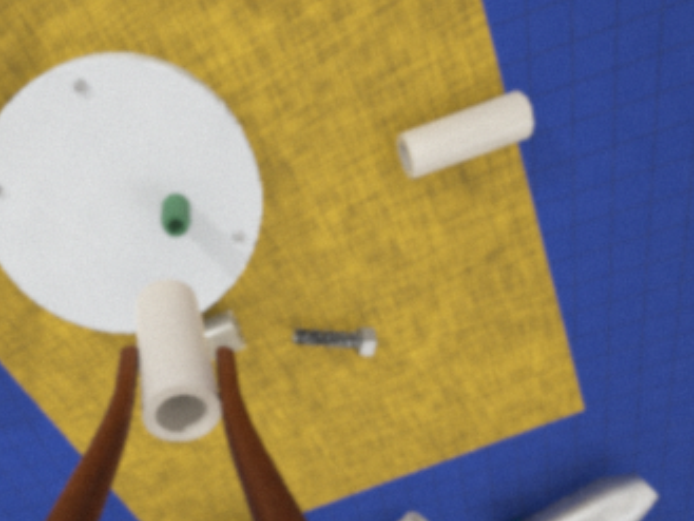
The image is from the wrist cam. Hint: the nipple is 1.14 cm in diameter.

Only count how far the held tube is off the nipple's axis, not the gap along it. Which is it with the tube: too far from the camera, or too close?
Too far from the camera, 2 mm.
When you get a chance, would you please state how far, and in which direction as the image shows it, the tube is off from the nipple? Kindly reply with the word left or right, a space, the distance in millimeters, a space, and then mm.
left 2 mm
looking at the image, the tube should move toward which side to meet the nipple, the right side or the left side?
the right side
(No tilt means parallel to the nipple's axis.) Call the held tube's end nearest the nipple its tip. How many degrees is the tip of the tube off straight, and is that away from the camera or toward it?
6°, toward the camera
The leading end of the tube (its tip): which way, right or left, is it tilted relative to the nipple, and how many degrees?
Left, 6°
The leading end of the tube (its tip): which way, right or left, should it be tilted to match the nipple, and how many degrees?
Right, 6°
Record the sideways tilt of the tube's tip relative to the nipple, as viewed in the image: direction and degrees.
Left, 6°
